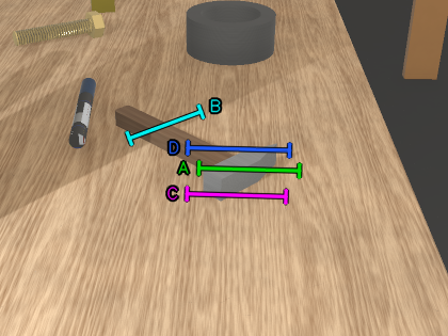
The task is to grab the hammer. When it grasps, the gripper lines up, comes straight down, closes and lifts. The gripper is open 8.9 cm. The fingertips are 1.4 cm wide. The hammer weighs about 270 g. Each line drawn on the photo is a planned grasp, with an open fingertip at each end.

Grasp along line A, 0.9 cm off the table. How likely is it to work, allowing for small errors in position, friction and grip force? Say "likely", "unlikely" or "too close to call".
likely
